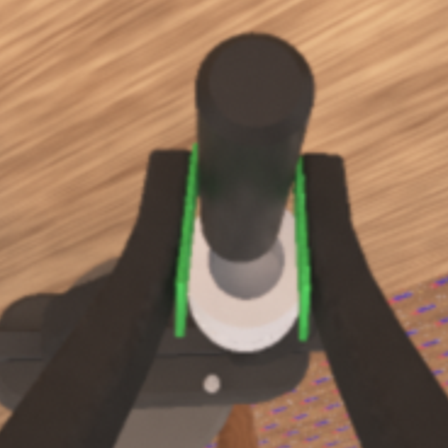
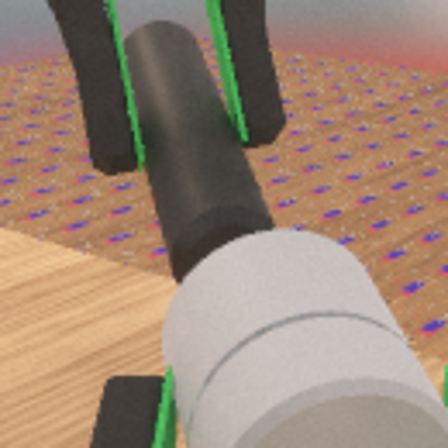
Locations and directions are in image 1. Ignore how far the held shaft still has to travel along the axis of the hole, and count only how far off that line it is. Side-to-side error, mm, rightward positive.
-1.4 mm
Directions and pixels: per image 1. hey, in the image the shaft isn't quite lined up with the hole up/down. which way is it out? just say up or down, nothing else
up
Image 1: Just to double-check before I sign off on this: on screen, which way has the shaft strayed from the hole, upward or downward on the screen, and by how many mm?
Upward, 2.1 mm
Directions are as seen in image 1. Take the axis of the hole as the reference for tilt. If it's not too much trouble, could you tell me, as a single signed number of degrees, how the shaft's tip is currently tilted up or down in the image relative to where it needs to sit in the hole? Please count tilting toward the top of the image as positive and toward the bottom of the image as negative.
+2°
